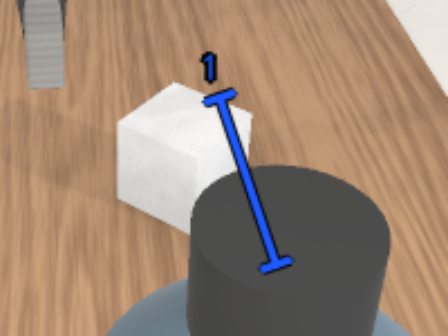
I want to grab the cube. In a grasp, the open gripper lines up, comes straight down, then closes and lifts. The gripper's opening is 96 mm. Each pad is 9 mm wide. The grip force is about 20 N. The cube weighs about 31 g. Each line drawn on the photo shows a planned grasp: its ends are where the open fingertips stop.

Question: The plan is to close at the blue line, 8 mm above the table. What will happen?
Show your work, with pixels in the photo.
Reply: Open fingertips: (219, 97) and (276, 264)
Way in: clear.
The fingers overlap it by 24 mm from their tips.
They meet a corner or a slope.
That's too steep for friction to hold.
Answer: It slips out as the fingers close.
